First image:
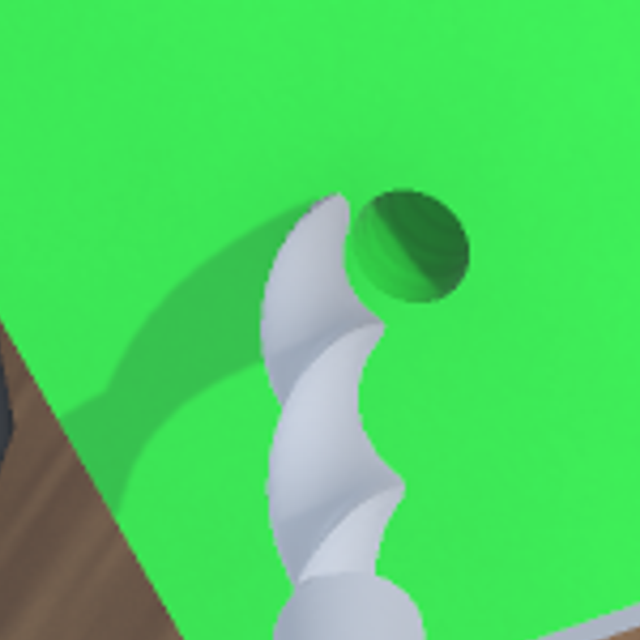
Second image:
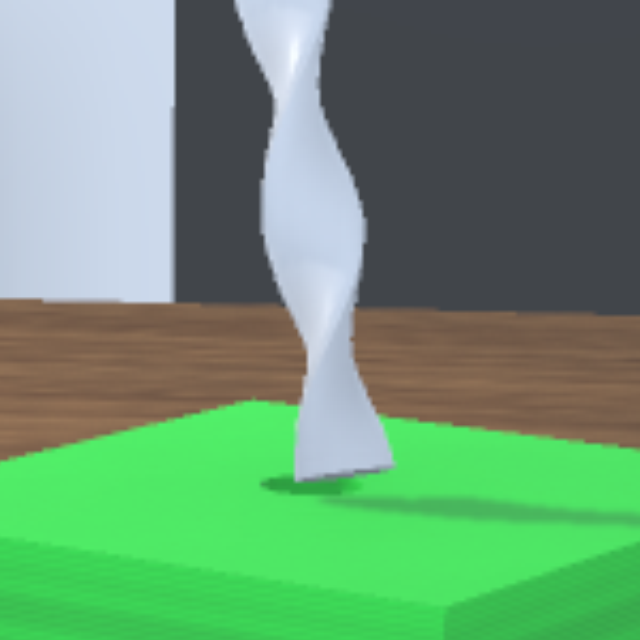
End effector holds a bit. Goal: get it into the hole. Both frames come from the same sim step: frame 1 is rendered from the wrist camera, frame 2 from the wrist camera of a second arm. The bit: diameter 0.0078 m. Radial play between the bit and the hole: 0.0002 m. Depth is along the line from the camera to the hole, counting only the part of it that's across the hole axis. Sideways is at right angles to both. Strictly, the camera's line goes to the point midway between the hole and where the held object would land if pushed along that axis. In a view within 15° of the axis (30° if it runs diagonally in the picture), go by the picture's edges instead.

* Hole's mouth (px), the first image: (410, 246)
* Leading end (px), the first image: (315, 243)
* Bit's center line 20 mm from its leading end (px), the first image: (327, 388)
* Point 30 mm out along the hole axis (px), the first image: (257, 459)
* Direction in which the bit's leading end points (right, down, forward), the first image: [-0.07, -0.30, 0.95]
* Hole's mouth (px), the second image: (312, 484)
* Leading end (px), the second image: (345, 474)
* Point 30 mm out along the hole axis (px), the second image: (321, 88)
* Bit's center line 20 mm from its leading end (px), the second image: (312, 214)
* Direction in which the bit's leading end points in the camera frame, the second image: [0.13, 0.99, 0.03]
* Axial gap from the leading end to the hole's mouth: 1.9 mm
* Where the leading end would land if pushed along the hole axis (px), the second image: (344, 499)
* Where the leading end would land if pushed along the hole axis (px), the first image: (324, 231)
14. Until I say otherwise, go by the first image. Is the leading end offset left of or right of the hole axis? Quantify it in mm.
5.1 mm left
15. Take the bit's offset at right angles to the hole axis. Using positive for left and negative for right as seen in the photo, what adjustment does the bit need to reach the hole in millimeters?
-5.1 mm
